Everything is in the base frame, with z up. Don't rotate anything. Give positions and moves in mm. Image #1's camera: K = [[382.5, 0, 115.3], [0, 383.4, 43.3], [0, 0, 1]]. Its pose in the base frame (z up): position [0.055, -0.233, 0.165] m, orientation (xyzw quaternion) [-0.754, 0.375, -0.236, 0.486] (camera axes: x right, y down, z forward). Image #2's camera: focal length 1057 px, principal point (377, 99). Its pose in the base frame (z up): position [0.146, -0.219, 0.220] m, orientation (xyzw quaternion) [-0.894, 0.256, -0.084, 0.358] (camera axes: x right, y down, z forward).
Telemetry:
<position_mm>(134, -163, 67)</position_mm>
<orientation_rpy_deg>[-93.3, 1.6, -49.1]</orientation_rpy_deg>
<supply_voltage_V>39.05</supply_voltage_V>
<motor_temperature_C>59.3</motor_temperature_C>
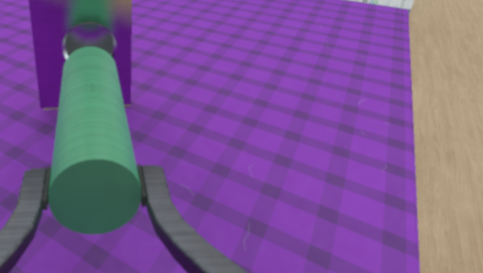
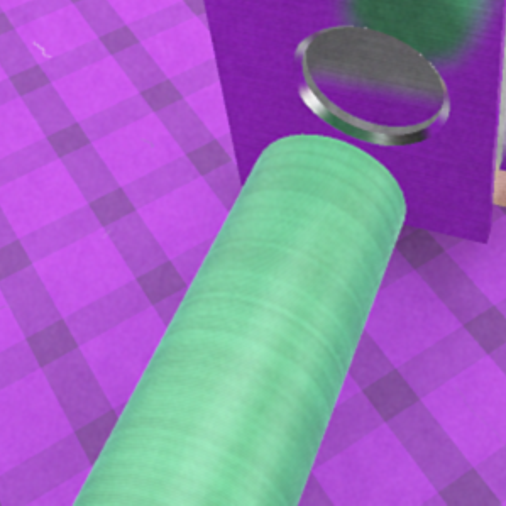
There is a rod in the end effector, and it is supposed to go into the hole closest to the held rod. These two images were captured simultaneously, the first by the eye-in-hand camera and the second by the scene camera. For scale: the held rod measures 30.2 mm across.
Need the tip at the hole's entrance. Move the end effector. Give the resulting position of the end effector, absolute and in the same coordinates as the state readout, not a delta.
(153, -146, 70)
